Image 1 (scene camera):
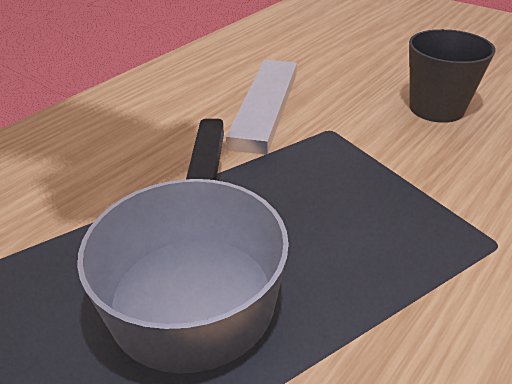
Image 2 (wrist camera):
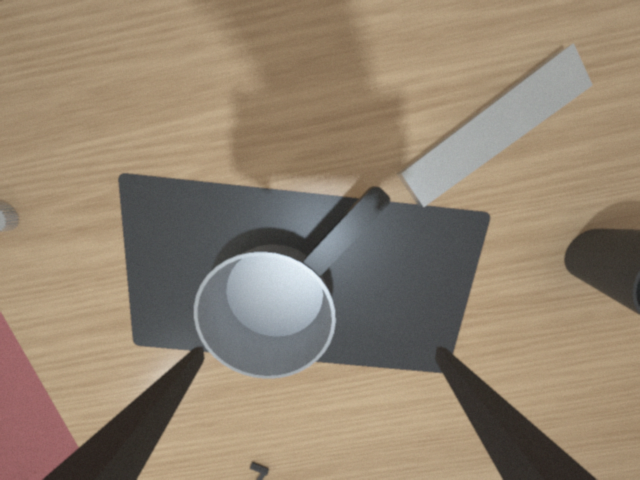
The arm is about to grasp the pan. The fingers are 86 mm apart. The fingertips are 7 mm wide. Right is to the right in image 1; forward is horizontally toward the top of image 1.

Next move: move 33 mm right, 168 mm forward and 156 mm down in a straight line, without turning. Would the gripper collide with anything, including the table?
No
